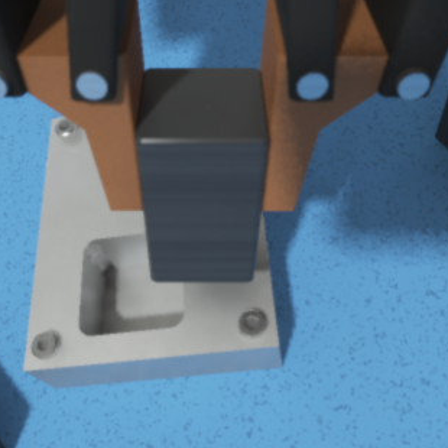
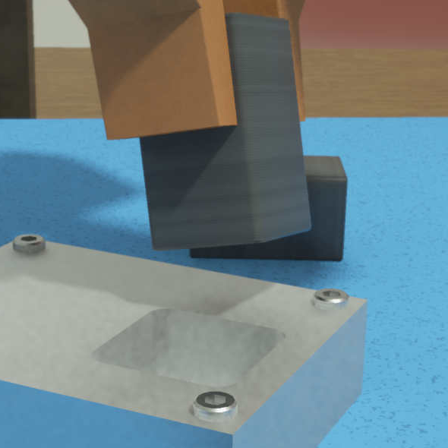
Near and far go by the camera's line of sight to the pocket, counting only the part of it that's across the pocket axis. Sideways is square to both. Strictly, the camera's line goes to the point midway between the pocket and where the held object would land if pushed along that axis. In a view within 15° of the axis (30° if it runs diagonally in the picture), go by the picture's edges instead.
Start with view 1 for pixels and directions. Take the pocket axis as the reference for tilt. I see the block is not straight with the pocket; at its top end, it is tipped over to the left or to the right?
It is tipped to the right.
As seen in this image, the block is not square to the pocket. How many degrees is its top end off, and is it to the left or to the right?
15 degrees, to the right
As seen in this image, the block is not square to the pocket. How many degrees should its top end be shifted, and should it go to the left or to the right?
15 degrees, to the left
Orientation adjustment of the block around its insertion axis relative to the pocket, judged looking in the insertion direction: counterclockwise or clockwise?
counterclockwise
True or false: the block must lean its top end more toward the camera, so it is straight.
True
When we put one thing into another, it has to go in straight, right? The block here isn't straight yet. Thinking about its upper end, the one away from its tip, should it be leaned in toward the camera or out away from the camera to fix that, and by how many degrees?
In toward the camera, 8 degrees.
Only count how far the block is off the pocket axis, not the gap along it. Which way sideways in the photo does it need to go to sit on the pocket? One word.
left
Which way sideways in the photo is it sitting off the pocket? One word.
right
